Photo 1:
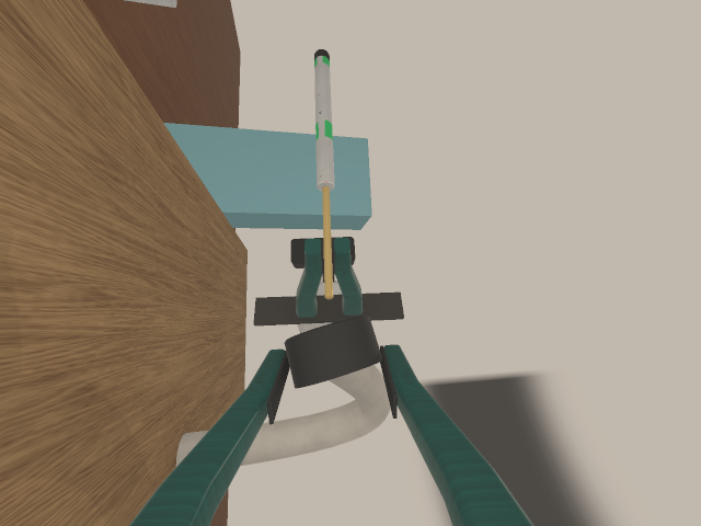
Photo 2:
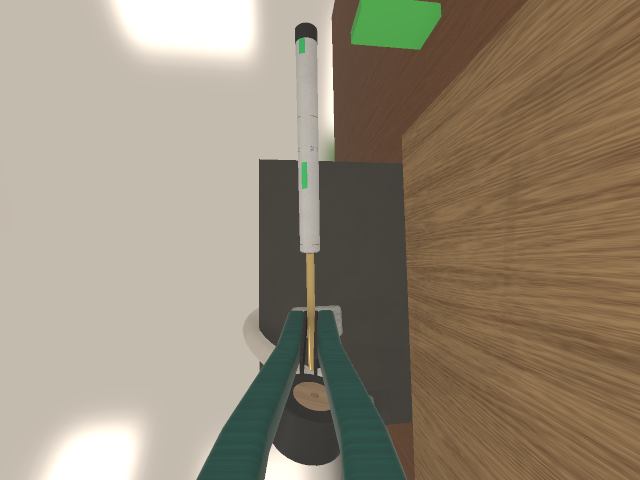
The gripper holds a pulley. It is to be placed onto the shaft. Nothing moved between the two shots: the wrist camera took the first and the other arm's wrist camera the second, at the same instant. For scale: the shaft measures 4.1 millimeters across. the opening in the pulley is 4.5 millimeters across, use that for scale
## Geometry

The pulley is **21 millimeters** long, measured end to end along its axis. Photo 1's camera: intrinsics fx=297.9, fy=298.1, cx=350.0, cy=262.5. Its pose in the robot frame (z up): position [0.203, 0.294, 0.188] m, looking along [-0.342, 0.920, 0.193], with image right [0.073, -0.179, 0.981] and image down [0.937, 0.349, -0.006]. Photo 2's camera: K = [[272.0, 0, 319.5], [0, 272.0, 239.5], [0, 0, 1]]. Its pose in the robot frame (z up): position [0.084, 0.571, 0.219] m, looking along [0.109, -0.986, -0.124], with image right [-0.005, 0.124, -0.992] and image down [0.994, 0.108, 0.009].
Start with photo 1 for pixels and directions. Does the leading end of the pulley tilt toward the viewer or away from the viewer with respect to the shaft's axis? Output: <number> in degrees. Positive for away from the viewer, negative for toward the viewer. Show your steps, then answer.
If it were straight, the pulley would be seen about 82° from end-on
It's seen about 85° from end-on
Its rear end leans 85 - 82 = 3° away from the viewer, so its leading end points toward the viewer
Answer: -3
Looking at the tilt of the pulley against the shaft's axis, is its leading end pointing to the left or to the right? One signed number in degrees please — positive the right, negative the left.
-14
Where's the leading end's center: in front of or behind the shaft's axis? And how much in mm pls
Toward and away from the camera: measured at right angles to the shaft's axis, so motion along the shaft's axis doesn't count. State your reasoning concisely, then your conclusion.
Photo 1: leading end at [327, 328], shaft at [329, 298]
Photo 2: leading end at [314, 395], shaft at [312, 369]
Let g be the gap along the axis, d the offset away from photo 1's camera, and s the offset to the right in photo 1
s ≈ -1.2 mm
In photo 1 it looks 13.9 mm out along the axis: 0.97 g + 0.23 d = 13.9
In photo 2 it looks 12.5 mm out along the axis: 0.85 g + 0.53 d - 0.02 s = 12.5
Solving: g = 14.1 mm, d = 0.9 mm
Answer: 0.9 mm behind
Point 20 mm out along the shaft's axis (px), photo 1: [330, 341]
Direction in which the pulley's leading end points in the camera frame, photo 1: [-0.29, -0.92, 0.26]
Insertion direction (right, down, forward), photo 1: [-0.05, -0.94, 0.35]
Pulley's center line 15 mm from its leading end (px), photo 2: [308, 421]
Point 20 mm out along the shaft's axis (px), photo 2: [312, 404]
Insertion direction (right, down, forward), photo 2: [-0.01, -0.99, -0.11]
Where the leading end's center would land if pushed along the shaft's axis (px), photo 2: [314, 370]
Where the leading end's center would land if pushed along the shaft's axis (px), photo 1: [326, 299]
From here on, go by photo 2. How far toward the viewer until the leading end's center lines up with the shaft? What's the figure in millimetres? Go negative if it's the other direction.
-1.2
